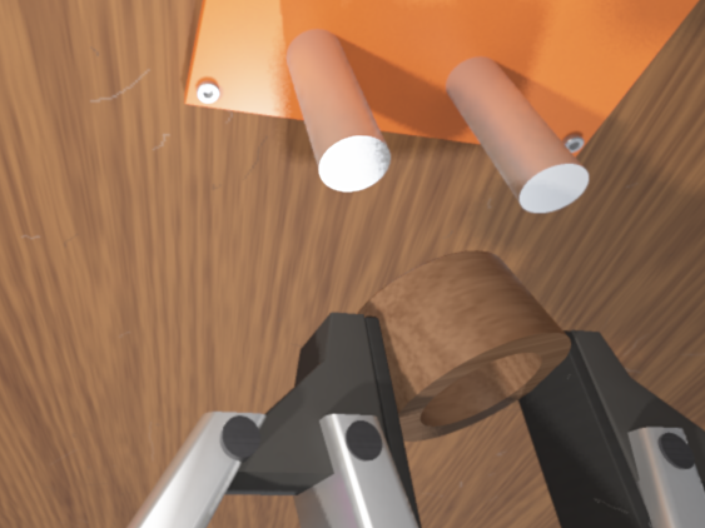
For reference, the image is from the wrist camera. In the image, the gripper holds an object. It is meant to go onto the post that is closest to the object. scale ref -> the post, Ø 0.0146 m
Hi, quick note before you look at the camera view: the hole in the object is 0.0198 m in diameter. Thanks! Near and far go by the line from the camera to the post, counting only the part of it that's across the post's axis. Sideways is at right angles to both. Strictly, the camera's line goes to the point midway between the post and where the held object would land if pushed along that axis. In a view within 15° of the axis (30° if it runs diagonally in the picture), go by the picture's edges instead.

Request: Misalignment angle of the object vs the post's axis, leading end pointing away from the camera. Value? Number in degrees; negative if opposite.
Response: -7.8

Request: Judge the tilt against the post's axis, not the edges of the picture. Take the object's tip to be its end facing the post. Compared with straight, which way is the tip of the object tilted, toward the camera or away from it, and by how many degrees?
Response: Toward the camera, 7.8°

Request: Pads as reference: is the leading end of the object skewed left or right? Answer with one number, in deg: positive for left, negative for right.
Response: 14.6

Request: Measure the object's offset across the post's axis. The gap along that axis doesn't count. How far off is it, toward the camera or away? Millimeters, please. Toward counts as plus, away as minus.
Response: -5 mm

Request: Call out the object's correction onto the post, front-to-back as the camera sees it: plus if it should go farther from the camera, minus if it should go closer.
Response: -5 mm

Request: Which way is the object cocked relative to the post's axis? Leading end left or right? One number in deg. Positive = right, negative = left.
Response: -12.0

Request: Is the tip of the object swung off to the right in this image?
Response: No.
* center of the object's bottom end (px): (424, 308)
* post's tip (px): (354, 164)
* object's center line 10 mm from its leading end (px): (460, 361)
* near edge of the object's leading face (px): (412, 267)
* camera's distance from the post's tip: 12.0 cm
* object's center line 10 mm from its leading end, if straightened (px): (445, 362)
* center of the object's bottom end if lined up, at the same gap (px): (404, 296)
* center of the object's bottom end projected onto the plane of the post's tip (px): (371, 177)
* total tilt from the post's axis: 14.3°
